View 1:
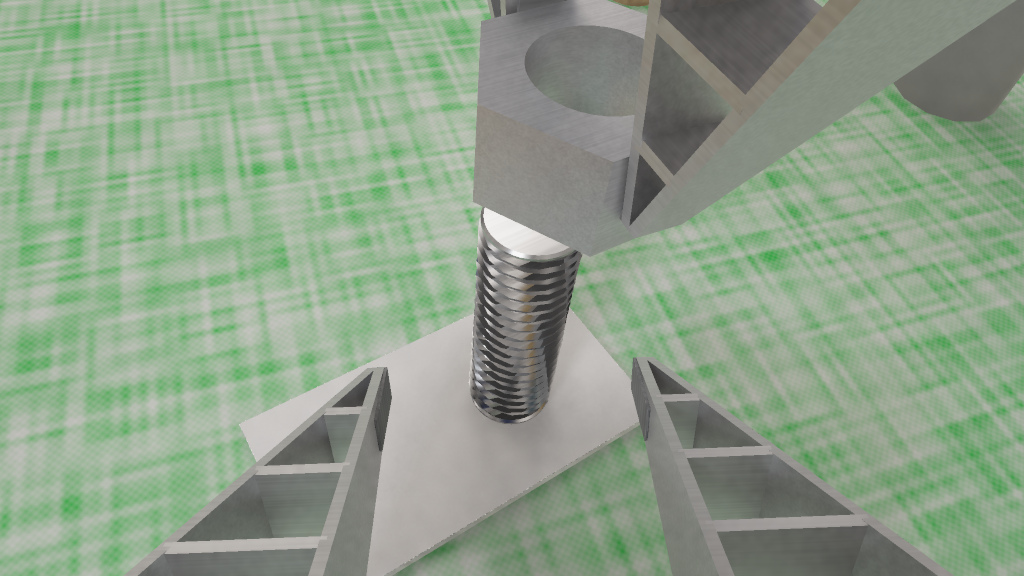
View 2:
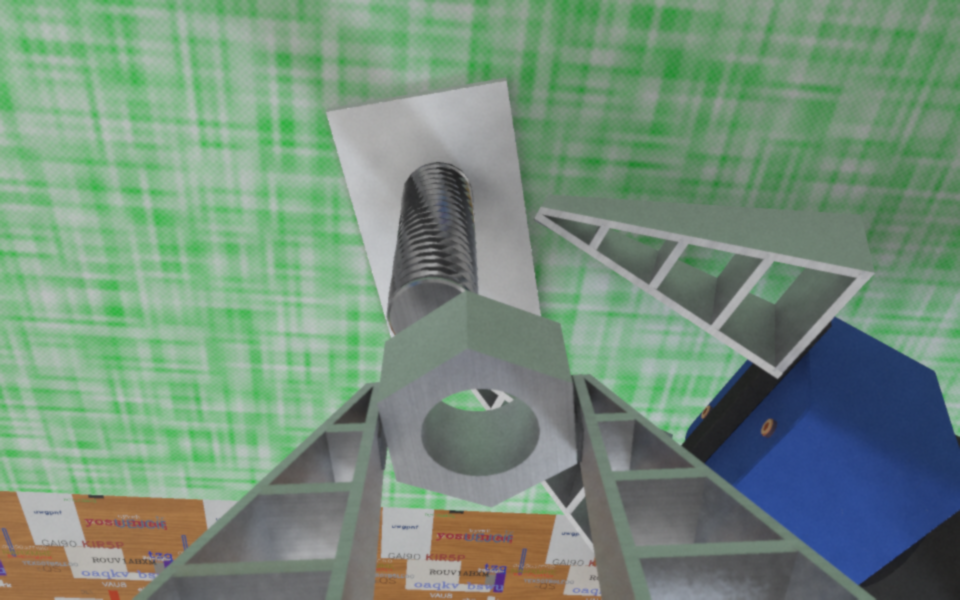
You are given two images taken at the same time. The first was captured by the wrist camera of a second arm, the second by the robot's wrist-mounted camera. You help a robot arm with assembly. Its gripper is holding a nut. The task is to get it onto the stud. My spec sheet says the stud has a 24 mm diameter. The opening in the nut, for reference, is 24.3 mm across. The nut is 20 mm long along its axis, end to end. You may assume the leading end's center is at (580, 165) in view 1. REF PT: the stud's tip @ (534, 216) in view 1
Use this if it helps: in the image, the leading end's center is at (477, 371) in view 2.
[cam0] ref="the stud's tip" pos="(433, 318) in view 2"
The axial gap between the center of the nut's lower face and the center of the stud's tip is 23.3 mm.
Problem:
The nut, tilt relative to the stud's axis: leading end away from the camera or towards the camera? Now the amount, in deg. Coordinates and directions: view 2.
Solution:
0 degrees
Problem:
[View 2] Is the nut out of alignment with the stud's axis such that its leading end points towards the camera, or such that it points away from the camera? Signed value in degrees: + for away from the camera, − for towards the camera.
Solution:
0
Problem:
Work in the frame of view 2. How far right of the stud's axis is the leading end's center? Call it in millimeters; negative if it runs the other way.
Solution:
10.7
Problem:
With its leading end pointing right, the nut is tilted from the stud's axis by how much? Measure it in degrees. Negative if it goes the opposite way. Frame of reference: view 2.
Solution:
0
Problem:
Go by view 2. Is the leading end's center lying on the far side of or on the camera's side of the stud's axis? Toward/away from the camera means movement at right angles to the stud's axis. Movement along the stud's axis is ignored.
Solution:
Camera's side
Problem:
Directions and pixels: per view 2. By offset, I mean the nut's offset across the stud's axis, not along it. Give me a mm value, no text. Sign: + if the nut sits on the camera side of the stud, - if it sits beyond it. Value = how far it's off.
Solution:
1.9
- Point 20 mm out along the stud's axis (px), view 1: (544, 144)
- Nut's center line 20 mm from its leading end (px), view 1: (600, 70)
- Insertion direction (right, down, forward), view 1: [-0.08, 0.62, 0.78]
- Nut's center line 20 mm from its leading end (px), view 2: (480, 433)
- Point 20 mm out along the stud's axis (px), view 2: (430, 368)
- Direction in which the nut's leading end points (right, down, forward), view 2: [-0.03, -0.55, 0.83]
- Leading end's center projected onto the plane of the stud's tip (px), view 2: (475, 312)
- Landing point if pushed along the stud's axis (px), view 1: (563, 250)
